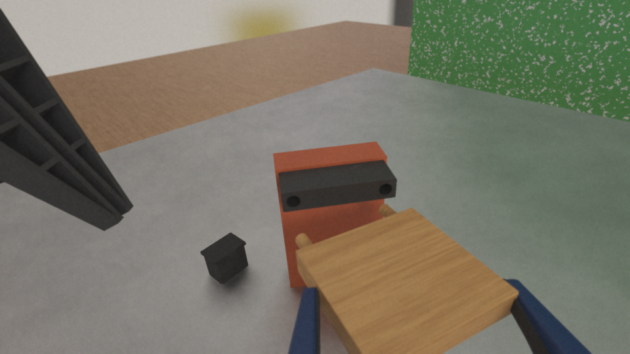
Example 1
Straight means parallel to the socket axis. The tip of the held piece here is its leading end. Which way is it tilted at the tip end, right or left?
left

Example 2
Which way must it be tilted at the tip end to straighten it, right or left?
right

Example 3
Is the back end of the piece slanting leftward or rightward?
It slants rightward.

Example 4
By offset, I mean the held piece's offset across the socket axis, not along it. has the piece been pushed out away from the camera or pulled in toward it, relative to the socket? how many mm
pushed out away from the camera, 9.4 mm

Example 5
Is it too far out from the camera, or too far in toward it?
Too far out from the camera, 9.4 mm.

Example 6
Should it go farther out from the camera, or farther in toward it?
Farther in toward the camera, 9.4 mm.
